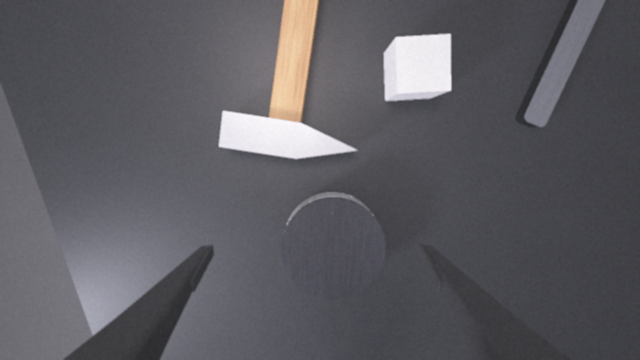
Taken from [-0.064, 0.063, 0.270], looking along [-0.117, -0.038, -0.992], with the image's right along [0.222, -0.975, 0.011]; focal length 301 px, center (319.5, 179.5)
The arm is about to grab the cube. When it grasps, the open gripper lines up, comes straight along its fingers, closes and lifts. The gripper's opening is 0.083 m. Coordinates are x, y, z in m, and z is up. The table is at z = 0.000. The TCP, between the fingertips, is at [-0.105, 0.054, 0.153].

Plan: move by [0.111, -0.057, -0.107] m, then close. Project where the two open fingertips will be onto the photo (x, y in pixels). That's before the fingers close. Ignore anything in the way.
[369, 68] and [484, 69]

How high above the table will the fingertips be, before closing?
0.045 m

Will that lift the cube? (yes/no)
no

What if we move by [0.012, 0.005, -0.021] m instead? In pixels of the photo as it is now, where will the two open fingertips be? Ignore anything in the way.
[223, 206] and [401, 206]

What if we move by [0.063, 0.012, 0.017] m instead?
[193, 75] and [450, 76]
